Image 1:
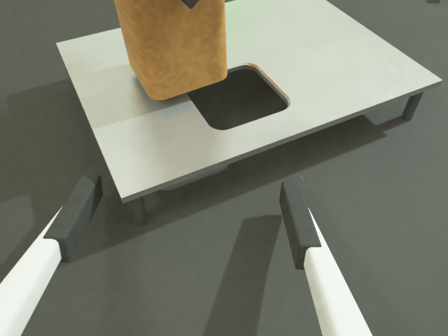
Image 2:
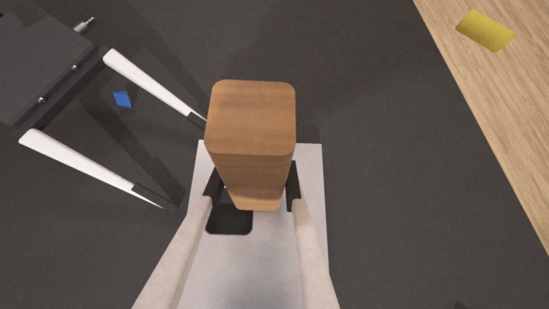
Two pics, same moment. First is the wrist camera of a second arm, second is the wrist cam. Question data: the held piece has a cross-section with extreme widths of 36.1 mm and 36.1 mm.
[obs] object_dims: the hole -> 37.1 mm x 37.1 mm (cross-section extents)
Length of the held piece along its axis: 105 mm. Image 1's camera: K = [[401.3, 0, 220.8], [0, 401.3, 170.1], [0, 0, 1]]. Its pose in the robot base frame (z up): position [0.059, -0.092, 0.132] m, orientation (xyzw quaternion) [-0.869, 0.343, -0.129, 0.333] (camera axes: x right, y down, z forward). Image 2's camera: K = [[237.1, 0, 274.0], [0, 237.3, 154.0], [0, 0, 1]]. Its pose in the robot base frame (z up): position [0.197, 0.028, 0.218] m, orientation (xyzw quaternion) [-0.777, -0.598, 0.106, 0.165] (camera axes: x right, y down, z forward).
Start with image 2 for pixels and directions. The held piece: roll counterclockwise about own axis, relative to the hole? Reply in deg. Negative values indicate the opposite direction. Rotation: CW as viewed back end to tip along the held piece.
0
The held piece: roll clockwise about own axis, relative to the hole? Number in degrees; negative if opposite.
0
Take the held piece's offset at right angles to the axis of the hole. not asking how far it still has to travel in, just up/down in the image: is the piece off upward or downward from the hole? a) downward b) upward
b
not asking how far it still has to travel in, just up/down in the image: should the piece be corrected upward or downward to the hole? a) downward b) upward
a
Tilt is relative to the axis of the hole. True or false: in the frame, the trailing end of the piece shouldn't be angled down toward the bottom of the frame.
False
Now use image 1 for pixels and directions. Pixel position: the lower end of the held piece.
(177, 68)
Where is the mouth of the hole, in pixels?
(234, 93)
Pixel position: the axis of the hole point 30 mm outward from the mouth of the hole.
(236, 29)
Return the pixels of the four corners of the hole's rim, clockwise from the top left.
(179, 82), (251, 60), (294, 105), (215, 132)
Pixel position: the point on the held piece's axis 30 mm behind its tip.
(168, 2)
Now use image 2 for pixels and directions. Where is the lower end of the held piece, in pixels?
(258, 187)
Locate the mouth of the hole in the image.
(230, 209)
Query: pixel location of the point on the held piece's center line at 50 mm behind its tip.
(256, 164)
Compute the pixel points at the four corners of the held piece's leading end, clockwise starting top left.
(237, 166), (280, 168), (280, 210), (233, 209)
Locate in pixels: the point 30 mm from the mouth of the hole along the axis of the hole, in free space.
(223, 202)
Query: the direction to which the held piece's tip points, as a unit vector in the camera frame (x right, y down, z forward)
[-0.04, 0.42, 0.91]
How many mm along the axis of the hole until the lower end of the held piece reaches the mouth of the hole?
5.0 mm
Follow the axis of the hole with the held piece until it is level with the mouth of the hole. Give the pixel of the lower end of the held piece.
(258, 189)
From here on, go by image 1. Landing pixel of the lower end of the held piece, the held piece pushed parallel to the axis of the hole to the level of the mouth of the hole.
(178, 77)
